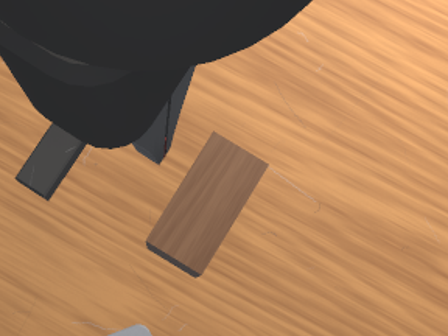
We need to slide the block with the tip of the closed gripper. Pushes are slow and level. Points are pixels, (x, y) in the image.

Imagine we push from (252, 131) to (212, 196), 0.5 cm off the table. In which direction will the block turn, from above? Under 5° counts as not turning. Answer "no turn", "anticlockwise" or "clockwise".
no turn
